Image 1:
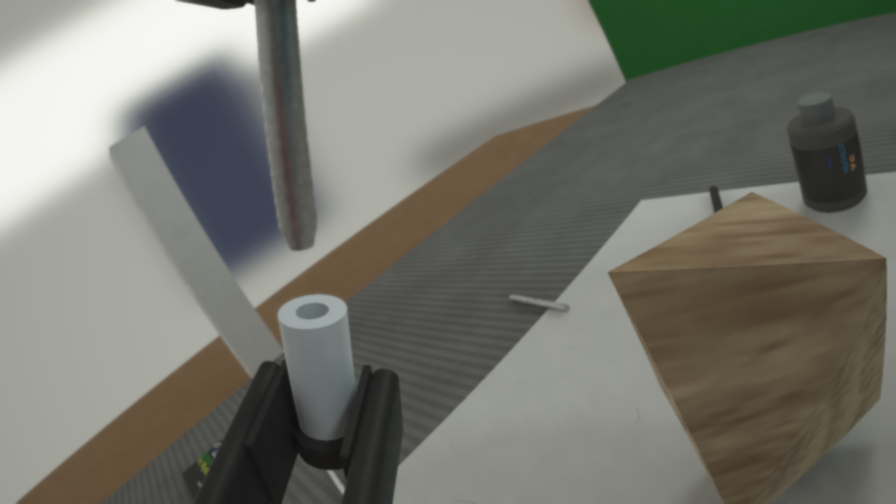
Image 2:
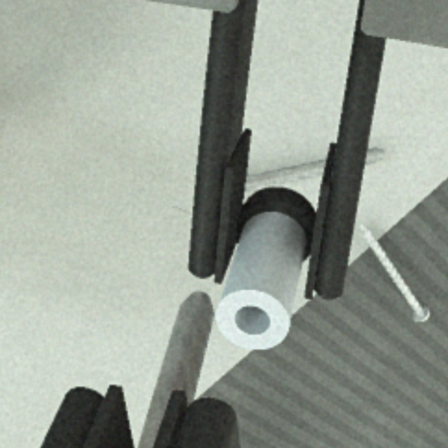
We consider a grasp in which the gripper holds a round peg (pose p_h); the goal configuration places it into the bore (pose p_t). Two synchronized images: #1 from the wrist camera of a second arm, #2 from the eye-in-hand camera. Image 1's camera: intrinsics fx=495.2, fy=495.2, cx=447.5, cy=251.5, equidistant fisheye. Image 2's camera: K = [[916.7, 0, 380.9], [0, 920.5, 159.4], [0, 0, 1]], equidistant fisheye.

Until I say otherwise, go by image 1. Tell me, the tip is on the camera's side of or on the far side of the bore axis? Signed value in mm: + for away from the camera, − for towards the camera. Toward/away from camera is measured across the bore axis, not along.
-17.4
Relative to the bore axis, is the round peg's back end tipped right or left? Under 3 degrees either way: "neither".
neither
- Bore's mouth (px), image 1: (312, 310)
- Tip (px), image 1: (301, 246)
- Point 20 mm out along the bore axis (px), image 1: (299, 199)
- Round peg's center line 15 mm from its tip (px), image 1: (285, 127)
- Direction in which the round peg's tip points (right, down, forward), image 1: [0.04, 0.92, 0.38]
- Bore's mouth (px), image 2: (252, 320)
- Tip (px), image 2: (200, 300)
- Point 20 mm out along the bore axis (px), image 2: (231, 401)
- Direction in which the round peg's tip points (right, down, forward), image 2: [0.00, -0.45, 0.89]
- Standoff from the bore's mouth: 18.7 mm
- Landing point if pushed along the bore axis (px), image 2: (225, 230)
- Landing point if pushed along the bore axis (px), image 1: (318, 368)
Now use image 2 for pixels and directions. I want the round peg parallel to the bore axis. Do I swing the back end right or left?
Left
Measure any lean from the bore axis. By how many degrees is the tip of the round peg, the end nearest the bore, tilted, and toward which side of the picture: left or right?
2.4° to the left
